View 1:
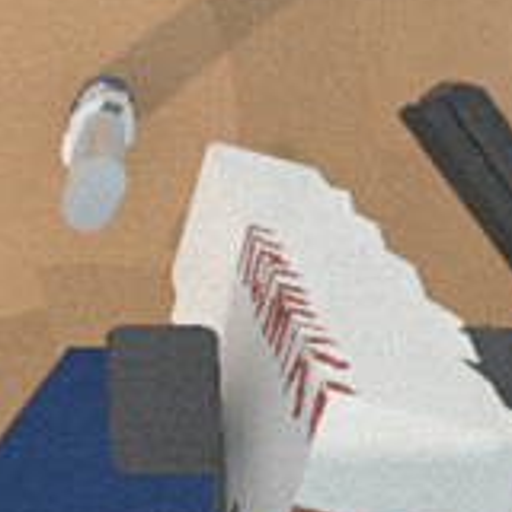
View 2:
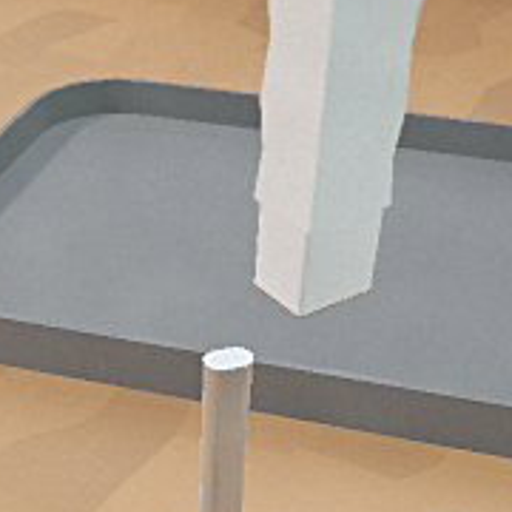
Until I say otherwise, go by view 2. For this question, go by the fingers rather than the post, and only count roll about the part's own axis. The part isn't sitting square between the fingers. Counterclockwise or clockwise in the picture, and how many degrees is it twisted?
Clockwise, 14°
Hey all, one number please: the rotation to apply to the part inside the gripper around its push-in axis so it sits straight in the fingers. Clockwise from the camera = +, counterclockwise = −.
-14°
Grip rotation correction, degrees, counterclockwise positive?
+14°
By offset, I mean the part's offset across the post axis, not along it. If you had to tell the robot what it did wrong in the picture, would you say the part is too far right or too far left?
I'd say it's too far right.
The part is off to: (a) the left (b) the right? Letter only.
b
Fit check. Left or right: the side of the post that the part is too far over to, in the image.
Right
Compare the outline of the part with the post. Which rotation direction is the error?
Counterclockwise
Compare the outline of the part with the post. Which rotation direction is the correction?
Clockwise
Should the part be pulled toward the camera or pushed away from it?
pushed
